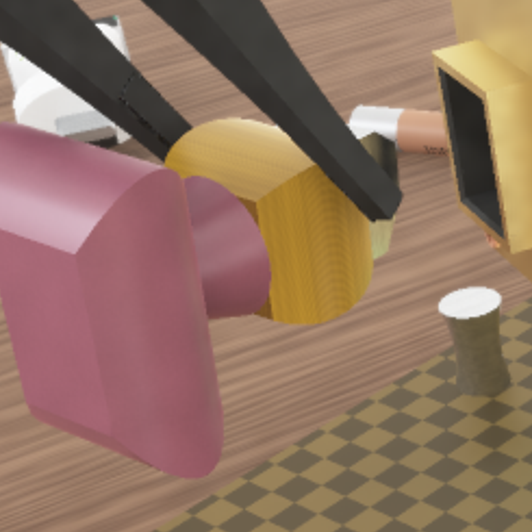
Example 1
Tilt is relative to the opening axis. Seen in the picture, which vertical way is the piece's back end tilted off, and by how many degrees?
Down, 8°
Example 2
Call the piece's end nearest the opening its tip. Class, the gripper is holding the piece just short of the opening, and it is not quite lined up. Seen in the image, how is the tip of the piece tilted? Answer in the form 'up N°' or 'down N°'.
up 8°
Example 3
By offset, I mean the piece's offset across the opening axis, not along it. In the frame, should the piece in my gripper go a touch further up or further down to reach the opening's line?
down
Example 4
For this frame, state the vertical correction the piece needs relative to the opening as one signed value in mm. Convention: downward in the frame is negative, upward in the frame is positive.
-3 mm
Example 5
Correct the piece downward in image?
Yes
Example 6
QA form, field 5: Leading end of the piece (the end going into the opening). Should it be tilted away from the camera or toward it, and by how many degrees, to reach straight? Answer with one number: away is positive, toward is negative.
-28°
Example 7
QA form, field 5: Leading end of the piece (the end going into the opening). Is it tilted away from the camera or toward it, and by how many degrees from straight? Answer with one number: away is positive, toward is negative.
28°
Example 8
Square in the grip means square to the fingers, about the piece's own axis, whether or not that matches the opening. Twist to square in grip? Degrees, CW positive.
-14°
